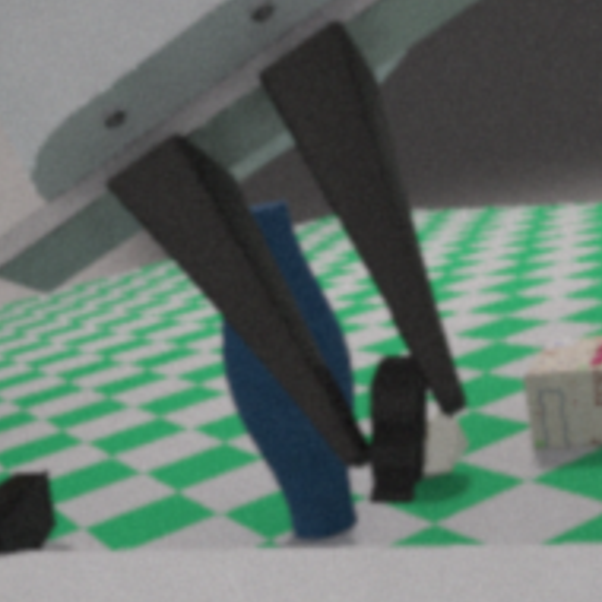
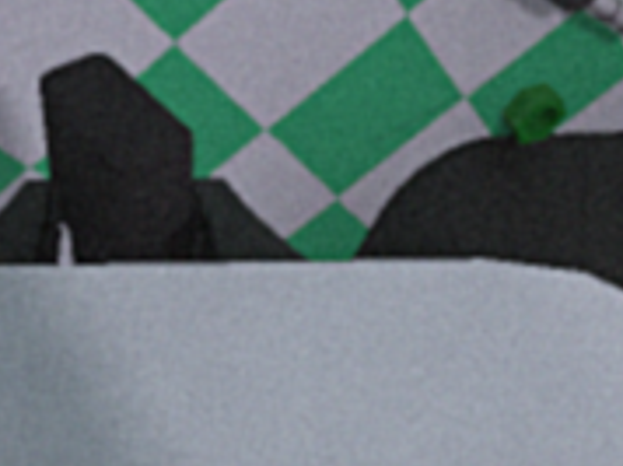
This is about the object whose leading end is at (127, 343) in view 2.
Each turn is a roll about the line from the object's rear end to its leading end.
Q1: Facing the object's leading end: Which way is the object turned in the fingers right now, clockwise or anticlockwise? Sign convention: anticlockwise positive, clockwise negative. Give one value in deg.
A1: -31
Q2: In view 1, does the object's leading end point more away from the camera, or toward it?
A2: toward
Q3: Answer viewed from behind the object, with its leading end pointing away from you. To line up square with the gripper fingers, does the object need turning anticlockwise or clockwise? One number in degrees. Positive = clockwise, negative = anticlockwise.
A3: 31
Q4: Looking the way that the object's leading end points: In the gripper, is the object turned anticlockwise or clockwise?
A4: anticlockwise
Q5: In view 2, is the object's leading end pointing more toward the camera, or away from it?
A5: away
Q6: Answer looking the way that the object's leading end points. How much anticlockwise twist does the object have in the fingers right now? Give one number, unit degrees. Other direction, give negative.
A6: 31
